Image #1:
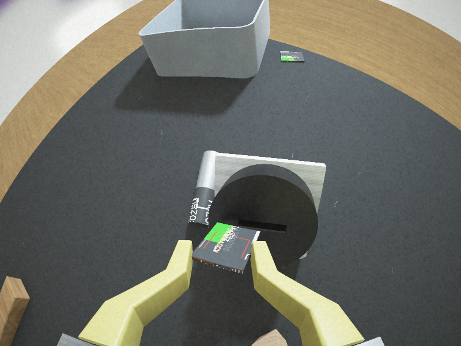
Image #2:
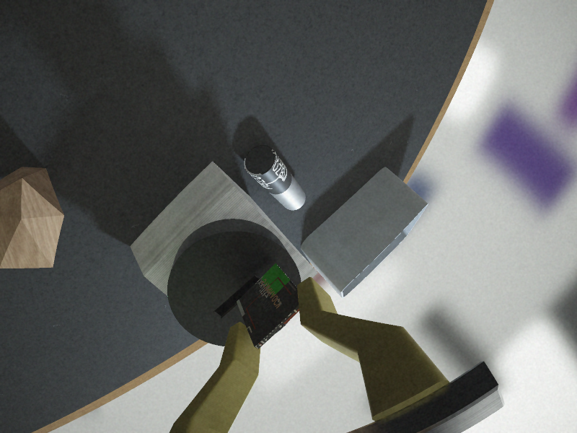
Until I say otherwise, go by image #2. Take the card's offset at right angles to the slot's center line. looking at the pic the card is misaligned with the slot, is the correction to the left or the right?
to the left
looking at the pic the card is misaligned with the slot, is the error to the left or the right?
to the right
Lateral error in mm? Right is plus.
10.0 mm
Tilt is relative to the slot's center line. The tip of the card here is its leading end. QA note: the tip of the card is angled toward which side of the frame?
Left
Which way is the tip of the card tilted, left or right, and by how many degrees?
Left, 6 degrees
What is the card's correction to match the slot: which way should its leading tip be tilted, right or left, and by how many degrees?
Right, 6 degrees
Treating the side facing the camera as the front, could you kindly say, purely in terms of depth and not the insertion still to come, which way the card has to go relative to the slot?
Toward the back
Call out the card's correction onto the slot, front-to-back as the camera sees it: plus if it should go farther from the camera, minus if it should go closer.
+7.2 mm
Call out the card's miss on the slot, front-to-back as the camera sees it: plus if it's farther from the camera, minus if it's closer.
-7.2 mm
